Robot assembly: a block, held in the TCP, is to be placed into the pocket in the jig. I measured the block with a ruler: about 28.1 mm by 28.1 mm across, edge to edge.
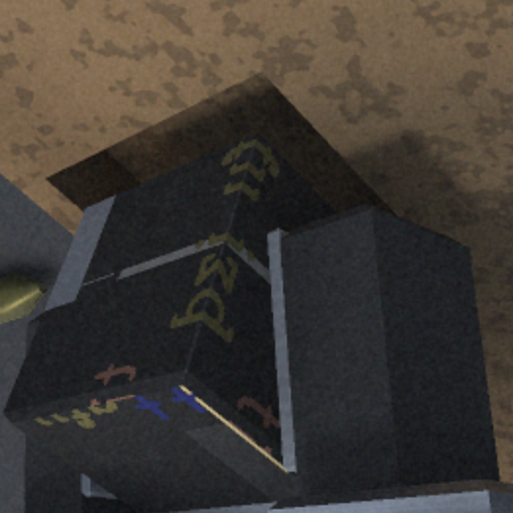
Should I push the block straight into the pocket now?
Yes. It's lined up and straight, so slide it straight in.
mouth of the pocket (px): (238, 222)
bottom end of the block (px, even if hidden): (242, 237)
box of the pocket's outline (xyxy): [44, 71, 449, 331]
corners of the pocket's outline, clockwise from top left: (44, 178), (261, 71), (449, 271), (221, 331)
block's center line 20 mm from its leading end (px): (202, 374)
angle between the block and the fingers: 24°
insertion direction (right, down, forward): [0.32, -0.78, 0.53]
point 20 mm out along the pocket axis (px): (197, 357)
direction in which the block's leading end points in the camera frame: [0.31, -0.79, 0.53]
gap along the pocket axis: 1.5 mm
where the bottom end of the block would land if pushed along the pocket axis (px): (244, 228)
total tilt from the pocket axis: 0°
